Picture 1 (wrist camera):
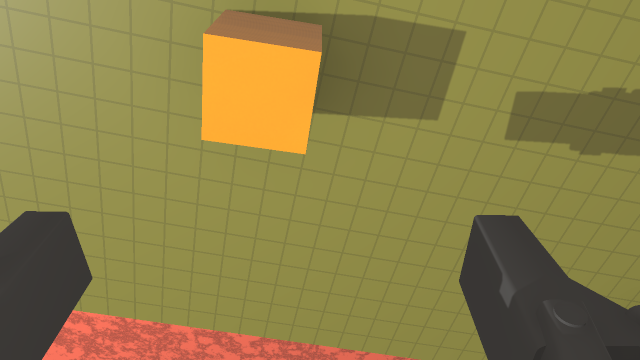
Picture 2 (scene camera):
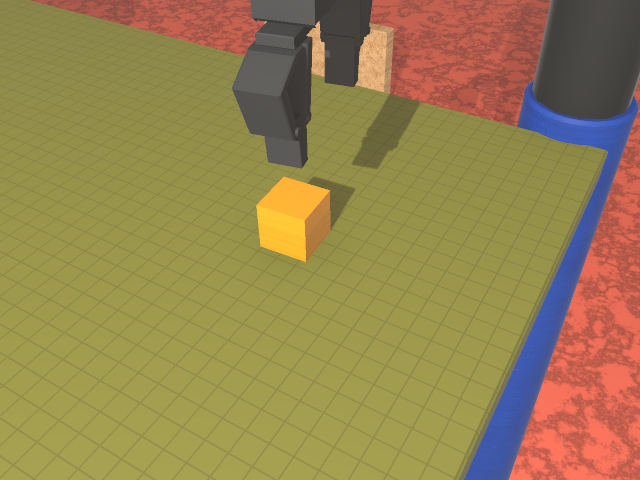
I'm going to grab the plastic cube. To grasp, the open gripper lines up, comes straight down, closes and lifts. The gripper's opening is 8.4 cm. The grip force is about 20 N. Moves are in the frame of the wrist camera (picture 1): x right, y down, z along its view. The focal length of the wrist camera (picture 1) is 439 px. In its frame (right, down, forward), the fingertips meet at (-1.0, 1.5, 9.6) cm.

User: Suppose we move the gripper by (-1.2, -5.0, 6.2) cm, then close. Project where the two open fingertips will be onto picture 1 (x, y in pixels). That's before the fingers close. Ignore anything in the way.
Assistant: (141, 80) and (375, 82)

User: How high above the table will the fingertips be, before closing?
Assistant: 1.0 cm

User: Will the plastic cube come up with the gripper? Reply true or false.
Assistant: true

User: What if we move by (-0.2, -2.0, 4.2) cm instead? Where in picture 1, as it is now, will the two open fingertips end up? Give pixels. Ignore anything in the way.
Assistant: (147, 163) and (414, 165)

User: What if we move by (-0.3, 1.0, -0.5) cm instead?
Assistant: (53, 299) and (460, 303)
